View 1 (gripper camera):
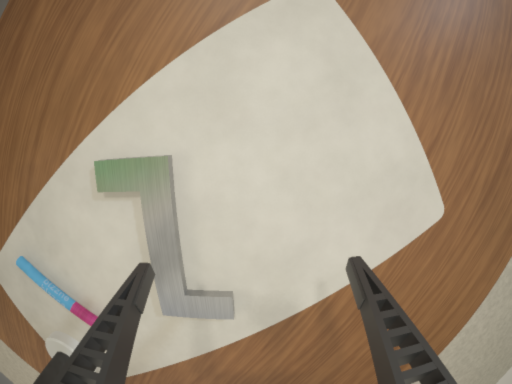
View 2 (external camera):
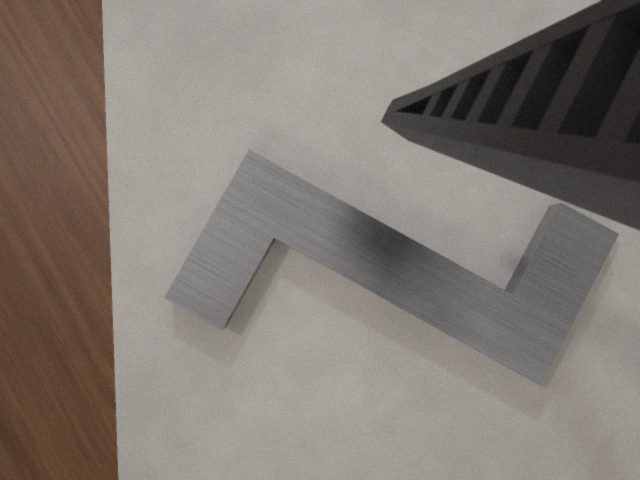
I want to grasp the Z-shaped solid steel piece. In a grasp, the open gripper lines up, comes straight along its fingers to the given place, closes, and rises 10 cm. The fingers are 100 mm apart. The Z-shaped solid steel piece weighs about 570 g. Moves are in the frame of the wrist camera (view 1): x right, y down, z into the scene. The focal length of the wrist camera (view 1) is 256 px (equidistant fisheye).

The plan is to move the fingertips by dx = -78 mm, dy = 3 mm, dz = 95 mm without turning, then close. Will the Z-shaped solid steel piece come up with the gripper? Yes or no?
Yes

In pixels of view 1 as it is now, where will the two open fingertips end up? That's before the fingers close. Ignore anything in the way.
[117, 236] and [218, 237]

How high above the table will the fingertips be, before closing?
3 mm
